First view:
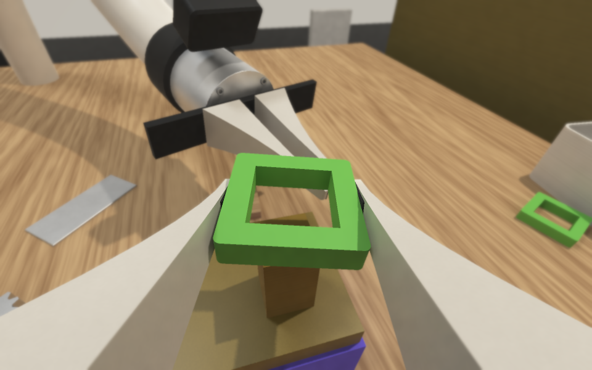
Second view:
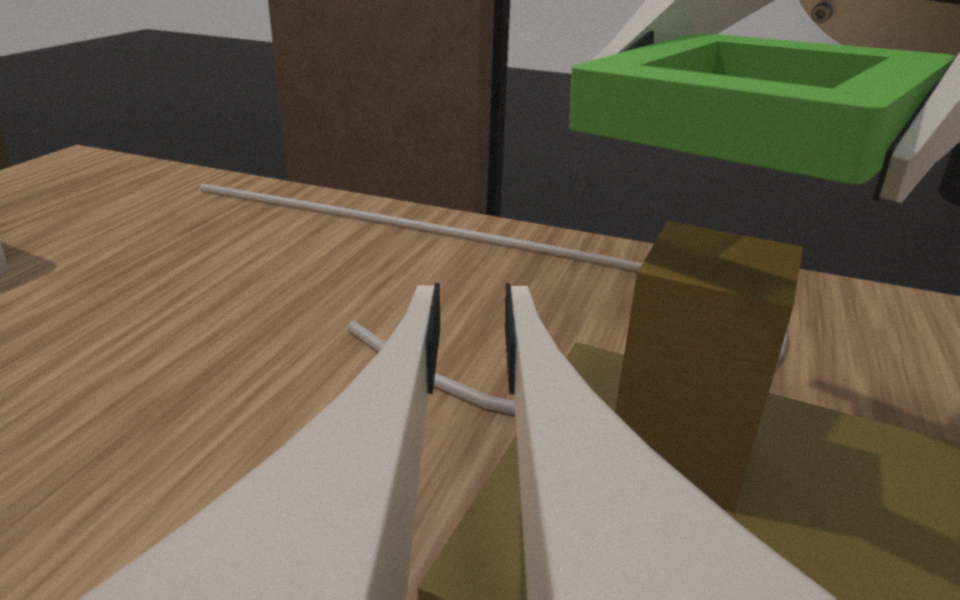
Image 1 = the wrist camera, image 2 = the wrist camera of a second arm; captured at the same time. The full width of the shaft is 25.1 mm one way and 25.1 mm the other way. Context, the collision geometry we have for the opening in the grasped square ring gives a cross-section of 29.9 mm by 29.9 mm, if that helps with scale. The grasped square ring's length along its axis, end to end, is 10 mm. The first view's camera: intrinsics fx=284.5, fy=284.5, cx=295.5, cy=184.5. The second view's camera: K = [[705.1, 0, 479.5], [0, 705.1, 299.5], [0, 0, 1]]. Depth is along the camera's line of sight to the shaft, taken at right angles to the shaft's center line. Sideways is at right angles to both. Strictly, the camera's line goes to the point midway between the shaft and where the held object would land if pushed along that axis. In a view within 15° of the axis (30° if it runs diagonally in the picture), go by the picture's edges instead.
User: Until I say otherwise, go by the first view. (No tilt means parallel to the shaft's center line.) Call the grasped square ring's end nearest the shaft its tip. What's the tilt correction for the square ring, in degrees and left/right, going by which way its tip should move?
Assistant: 3° right
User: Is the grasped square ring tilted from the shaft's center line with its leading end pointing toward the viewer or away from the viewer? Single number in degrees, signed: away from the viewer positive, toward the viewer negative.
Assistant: -1
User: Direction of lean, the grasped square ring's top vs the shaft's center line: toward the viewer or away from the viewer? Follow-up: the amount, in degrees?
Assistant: Away, 1°
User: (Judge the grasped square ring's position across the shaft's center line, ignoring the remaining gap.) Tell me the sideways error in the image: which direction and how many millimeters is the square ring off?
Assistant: Right, 2.0 mm
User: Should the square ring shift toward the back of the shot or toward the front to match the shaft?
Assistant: Toward the back
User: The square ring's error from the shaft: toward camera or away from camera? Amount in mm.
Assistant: Toward camera, 6.8 mm.
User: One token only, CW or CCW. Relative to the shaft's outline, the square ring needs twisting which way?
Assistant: CCW
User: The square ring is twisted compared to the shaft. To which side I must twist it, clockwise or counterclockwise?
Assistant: Counterclockwise
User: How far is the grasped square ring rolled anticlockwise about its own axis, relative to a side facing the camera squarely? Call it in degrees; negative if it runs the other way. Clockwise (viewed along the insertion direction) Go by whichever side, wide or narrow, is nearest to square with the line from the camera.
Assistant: 3
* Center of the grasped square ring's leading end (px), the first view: [291, 213]
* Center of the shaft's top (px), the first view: [286, 237]
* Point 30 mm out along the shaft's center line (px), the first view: [286, 187]
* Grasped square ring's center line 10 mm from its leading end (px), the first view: [293, 193]
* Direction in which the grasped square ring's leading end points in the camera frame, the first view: [-0.08, 0.77, 0.64]
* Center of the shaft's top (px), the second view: [723, 258]
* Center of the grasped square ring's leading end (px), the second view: [755, 122]
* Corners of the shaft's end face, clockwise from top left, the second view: [667, 220], [802, 246], [793, 306], [636, 272]
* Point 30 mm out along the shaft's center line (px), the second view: [761, 87]
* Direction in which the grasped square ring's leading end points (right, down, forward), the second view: [0.02, 0.88, 0.48]
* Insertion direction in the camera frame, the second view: [-0.03, 0.87, 0.49]
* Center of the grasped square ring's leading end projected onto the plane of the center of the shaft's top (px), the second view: [728, 243]
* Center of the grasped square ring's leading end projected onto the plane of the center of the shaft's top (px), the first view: [290, 250]
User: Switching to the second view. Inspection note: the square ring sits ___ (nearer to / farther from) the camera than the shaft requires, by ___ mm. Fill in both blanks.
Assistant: Farther from, 7.1 mm
